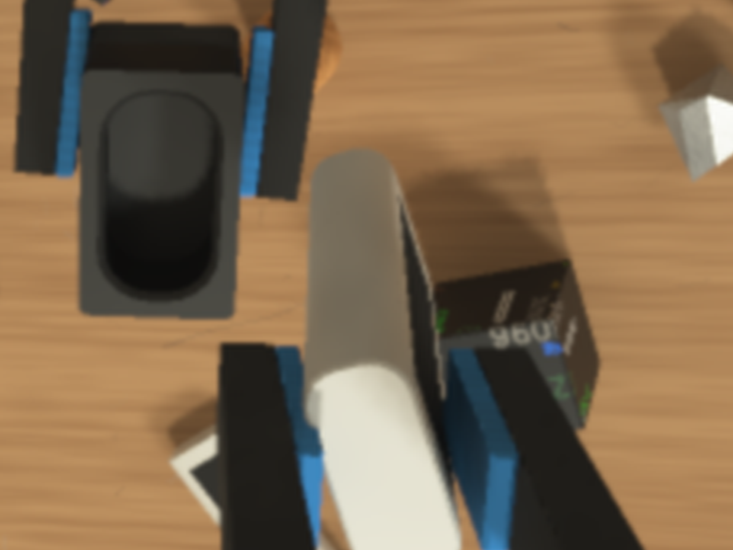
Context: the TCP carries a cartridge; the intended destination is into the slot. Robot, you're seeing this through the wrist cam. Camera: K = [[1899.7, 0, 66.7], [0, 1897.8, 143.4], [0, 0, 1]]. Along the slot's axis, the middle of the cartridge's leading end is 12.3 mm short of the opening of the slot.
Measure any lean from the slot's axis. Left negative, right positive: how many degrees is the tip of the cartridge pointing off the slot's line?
4°

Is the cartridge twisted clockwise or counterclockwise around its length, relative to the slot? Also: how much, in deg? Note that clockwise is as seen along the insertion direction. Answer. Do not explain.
20° counterclockwise

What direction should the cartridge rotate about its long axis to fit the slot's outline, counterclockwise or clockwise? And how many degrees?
20° clockwise

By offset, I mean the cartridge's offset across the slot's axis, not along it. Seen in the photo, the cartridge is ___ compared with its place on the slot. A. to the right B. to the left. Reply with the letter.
A

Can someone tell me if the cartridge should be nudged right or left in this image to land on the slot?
It should be nudged left.

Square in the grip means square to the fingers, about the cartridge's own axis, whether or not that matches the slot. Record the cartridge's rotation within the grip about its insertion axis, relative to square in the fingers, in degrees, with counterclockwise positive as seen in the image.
+20°

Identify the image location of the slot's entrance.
(159, 198)

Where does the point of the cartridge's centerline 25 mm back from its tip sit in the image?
(375, 327)

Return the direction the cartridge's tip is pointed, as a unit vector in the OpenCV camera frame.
[0.13, -0.33, 0.94]

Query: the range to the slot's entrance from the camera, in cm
23.5 cm

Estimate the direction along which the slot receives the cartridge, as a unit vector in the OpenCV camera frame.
[0.06, -0.33, 0.94]

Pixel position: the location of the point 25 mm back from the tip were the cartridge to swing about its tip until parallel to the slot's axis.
(393, 328)

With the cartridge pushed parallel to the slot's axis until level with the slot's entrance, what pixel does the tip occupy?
(362, 199)
